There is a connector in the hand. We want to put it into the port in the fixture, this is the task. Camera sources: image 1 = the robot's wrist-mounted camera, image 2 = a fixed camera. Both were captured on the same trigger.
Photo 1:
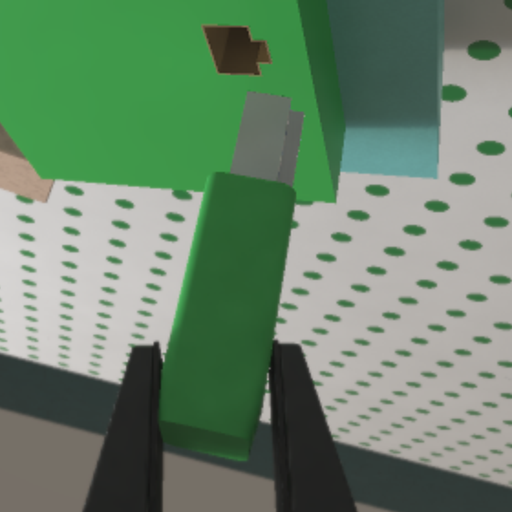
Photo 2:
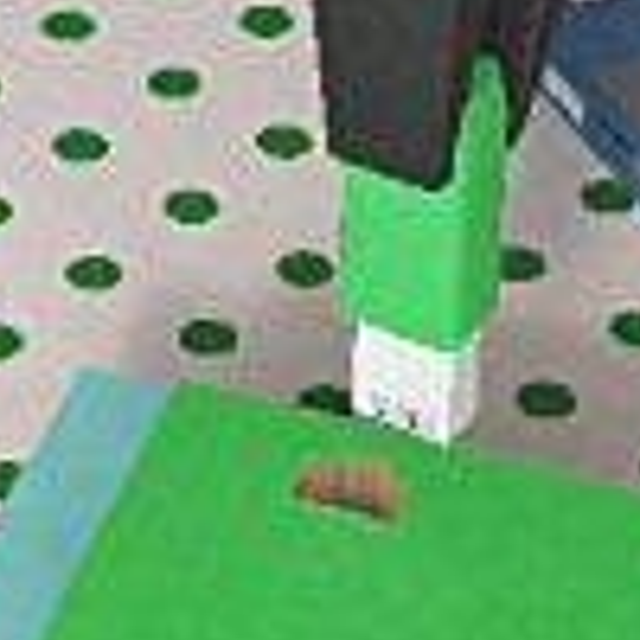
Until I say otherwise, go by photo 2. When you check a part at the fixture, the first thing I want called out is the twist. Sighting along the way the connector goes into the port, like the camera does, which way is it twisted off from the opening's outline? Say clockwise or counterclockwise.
clockwise

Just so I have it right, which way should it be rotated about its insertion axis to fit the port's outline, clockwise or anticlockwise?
Anticlockwise

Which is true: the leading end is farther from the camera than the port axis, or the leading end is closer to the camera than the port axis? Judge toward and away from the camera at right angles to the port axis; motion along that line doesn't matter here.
Farther

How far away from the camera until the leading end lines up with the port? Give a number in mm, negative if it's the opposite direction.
-4.5
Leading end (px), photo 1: (268, 114)
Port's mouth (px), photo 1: (232, 50)
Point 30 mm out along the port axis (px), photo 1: (191, 223)
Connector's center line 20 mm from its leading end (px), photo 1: (244, 232)
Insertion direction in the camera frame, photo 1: [0.21, -0.79, 0.58]
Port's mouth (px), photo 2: (350, 489)
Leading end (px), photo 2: (414, 413)
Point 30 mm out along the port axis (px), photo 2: (356, 279)
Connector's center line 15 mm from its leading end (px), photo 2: (418, 307)
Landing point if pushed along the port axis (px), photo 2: (412, 467)
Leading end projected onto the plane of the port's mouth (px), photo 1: (276, 73)

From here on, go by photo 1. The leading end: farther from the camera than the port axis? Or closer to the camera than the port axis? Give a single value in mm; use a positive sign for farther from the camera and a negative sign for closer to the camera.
+3.4

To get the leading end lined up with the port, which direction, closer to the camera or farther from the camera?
Closer

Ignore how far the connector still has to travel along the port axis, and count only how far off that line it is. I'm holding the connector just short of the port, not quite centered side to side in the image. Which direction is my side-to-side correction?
Leftward.

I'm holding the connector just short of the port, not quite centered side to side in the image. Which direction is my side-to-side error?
Rightward.
